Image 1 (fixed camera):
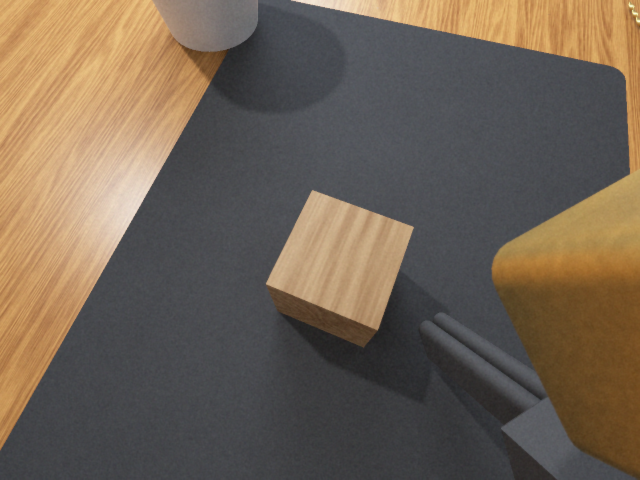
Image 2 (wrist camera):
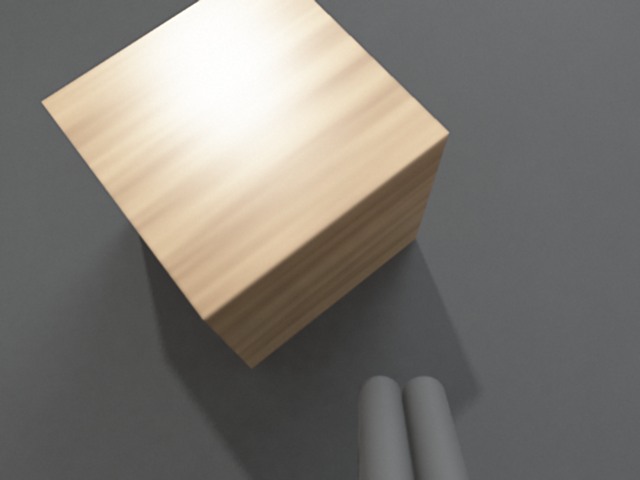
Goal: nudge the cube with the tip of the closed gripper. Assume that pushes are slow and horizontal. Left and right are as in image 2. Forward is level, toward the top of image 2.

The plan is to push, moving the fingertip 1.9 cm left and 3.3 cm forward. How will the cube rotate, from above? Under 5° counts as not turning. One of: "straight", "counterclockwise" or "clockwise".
straight

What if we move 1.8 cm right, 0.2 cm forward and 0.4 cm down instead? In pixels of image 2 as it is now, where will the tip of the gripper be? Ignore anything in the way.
(493, 412)

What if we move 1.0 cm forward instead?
(396, 365)
